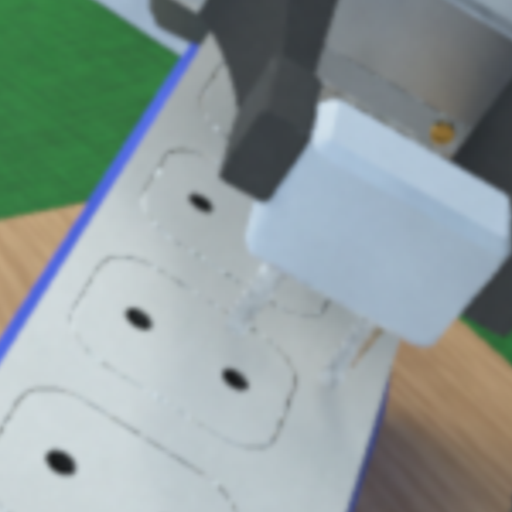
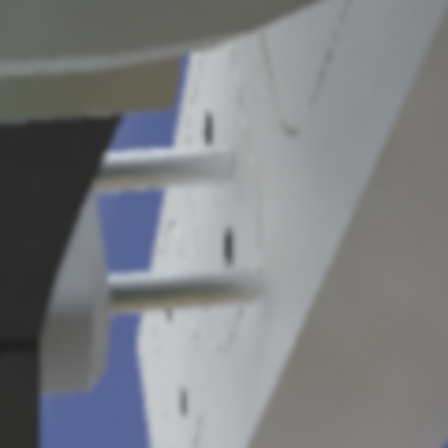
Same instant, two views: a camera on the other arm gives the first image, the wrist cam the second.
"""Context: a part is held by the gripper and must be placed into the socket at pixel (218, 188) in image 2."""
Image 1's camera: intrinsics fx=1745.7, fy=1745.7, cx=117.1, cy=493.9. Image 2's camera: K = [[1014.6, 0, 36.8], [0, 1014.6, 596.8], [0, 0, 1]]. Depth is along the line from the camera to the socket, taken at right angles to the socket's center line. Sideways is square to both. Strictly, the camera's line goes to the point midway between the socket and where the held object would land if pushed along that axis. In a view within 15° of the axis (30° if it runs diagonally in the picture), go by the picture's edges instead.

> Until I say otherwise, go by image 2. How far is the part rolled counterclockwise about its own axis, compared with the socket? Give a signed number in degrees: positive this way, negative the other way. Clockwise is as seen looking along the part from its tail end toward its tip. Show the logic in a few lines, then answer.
Across its tip, its midline runs from (228, 151) to (262, 297)
Matched to the socket, that would run from (230, 143) to (260, 305)
So it's rolled about 7° counterclockwise
So: +7
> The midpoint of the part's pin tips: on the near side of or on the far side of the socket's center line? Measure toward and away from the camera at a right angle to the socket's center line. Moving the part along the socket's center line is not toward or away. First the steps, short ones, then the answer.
Image 2: tip at (244, 221), socket at (218, 188)
Image 1: tip at (281, 353), socket at (187, 349)
Let g be the gap along the axis, d the offset away from image 2's camera, and s the offset downward in image 2
s ≈ 4.2 mm
In image 2 it looks -3.1 mm out along the axis: 0.97 g + 0.23 d = -3.1
In image 1 it looks 8.7 mm out along the axis: 0.82 g - 0.48 d - 0.31 s = 8.7
Solving: g = 1.2 mm, d = -18.7 mm
So: Near side
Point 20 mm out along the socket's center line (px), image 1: (246, 264)
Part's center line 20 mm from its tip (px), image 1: (343, 272)
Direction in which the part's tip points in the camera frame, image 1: [-0.45, 0.61, 0.65]
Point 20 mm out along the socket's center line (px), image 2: (71, 199)
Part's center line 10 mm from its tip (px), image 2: (161, 228)
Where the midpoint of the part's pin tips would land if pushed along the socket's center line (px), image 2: (254, 221)
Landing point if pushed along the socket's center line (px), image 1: (277, 358)
